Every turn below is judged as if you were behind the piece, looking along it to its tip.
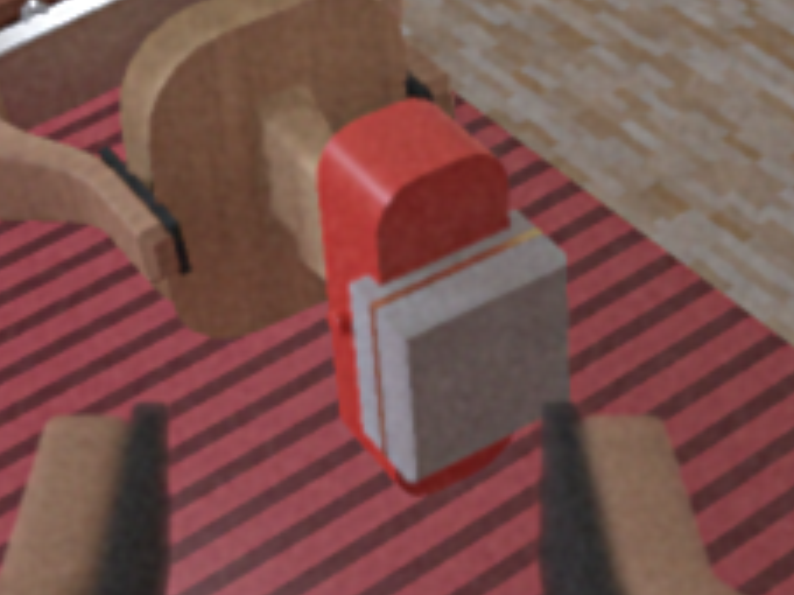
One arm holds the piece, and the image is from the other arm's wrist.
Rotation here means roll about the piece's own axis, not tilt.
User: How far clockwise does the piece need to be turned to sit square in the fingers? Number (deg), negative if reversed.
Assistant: 5
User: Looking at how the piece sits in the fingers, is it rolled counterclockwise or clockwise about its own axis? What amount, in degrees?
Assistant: Counterclockwise, 5°
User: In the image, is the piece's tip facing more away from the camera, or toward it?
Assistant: Toward
